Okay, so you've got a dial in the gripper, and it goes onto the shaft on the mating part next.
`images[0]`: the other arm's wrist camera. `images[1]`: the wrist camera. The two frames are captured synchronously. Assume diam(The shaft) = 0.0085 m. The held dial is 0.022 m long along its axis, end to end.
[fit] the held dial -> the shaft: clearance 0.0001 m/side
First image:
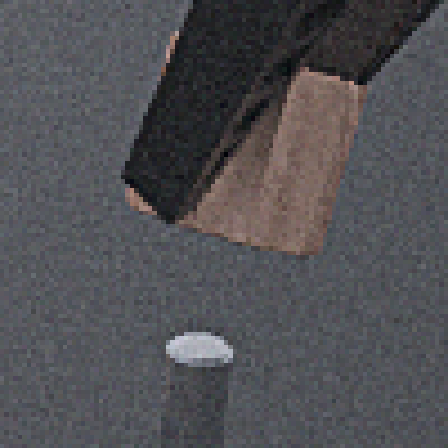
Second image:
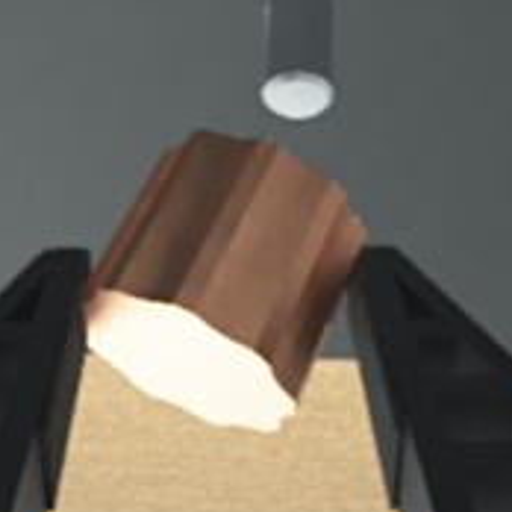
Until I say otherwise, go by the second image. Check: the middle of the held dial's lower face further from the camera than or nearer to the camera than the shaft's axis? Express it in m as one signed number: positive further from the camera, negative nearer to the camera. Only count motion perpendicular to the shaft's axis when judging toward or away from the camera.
0.0008
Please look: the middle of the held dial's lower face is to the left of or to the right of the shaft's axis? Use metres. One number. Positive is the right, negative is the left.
-0.0039
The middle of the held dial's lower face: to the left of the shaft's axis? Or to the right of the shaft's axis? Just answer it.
left
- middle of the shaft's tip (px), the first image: [200, 346]
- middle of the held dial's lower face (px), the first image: [221, 229]
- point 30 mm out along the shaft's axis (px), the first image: [222, 123]
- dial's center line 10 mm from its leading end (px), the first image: [243, 151]
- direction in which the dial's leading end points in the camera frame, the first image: [-0.27, 0.95, 0.18]
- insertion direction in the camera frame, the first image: [-0.06, 0.88, 0.47]
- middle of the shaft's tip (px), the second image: [298, 99]
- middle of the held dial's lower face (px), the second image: [262, 202]
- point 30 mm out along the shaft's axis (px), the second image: [294, 324]
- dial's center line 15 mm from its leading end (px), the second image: [207, 311]
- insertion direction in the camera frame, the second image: [0.07, -0.80, 0.60]
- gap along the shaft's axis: 0.0146 m
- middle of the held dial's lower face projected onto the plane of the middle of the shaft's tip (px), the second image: [266, 102]
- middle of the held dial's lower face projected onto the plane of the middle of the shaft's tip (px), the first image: [211, 333]
